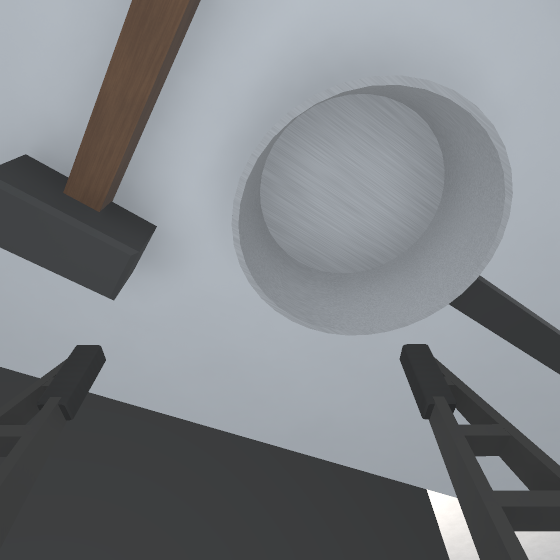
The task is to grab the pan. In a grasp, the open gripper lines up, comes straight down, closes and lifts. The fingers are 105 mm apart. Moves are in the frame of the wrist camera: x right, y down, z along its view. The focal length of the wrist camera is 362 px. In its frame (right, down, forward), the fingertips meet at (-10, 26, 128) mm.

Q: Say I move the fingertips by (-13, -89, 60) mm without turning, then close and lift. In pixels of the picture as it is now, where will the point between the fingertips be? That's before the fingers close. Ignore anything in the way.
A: (236, 158)

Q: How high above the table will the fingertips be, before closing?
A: 38 mm

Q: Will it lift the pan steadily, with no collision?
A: No
